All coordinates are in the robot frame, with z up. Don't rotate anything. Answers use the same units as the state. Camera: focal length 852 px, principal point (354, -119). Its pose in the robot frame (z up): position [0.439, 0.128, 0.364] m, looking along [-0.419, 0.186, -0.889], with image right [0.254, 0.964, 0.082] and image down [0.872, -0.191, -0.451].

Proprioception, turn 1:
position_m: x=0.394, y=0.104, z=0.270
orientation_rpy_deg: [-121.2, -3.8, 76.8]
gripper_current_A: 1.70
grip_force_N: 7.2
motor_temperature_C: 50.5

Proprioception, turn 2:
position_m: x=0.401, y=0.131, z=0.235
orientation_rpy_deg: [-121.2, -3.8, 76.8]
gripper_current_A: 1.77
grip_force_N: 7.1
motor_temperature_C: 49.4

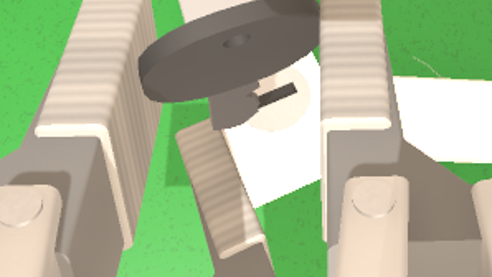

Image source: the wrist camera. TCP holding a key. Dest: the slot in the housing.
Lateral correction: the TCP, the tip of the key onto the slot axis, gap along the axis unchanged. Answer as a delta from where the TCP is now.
x=-0.005, y=0.008, z=-0.001
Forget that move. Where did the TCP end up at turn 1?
x=0.394, y=0.104, z=0.270
